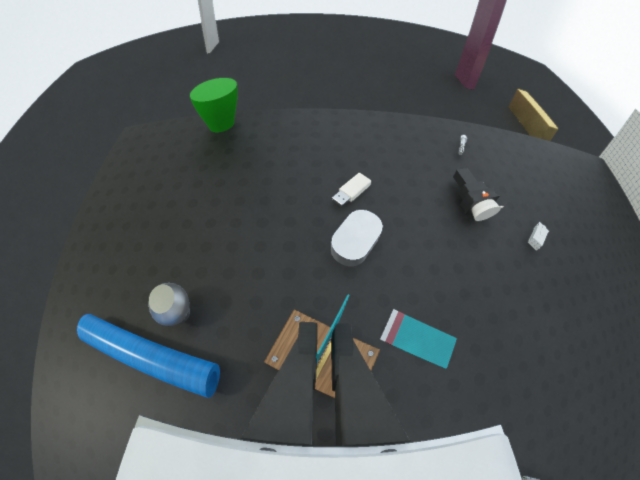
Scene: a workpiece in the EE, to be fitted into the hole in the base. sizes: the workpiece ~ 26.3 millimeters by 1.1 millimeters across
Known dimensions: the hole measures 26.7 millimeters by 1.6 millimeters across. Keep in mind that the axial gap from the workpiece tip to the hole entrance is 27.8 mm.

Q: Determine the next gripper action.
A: Swing the workpiece's top 3 degrees down in the image, pivoting on its bottom. Then guide it straight in.

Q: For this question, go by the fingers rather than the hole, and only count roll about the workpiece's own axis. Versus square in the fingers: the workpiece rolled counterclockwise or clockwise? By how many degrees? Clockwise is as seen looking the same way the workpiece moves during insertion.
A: 25 degrees clockwise

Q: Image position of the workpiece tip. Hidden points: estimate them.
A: (323, 351)

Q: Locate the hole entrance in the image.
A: (322, 356)

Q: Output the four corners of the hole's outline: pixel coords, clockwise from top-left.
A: (329, 338), (332, 339), (314, 374), (311, 373)

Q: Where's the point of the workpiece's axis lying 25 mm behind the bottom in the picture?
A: (327, 342)

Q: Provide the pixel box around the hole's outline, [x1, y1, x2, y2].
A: [311, 338, 332, 374]

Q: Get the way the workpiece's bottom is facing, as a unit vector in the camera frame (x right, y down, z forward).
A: [-0.07, 0.55, 0.83]

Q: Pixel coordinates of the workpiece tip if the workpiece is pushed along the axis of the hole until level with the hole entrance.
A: (322, 356)

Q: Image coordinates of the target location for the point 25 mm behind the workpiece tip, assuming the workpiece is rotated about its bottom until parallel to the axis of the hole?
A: (325, 344)
